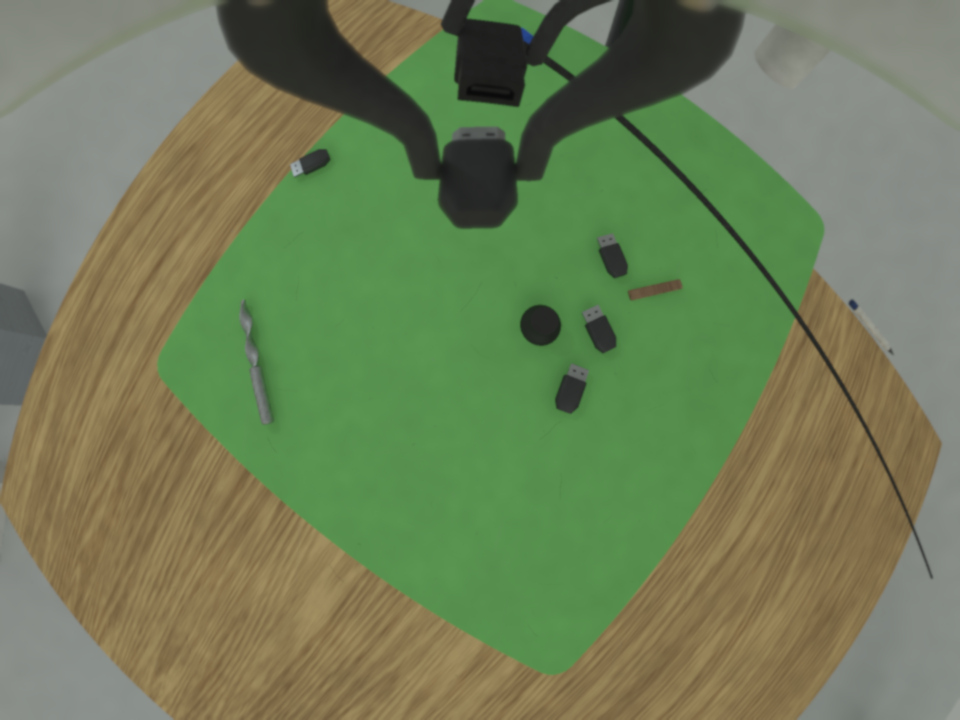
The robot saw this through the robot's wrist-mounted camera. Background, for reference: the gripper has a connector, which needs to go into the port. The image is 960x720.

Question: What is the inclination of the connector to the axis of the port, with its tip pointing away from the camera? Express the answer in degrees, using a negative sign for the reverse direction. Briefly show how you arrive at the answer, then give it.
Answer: If it were straight, the connector would be seen about 40° from end-on
It's seen about 34° from end-on
Its rear end leans 40 - 34 = 6° towards the camera, so its tip points away from the camera
Answer: 6

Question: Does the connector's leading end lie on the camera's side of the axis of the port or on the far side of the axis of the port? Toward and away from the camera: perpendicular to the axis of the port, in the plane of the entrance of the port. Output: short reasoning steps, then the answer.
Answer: Tip at [478, 132], port at [490, 91]
Gap along the axis ≈ 18.5 mm
Pushed straight in, it lands at [478, 95]
Its miss has a component of 3.4 px away from the camera
Scale that way ≈ 2.63 px/mm
Offset = 3.4 / 2.63 = 1.3 mm
Answer: Far side

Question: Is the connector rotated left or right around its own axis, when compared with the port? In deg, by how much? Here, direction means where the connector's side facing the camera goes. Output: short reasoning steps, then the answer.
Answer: Across its tip, its midline runs from [452, 133] to [505, 132]
Matched to the port, that would run from [452, 130] to [504, 136]
So it's rolled about 10° left
Answer: 10° left
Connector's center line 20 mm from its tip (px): [478, 179]
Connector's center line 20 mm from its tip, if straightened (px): [478, 185]
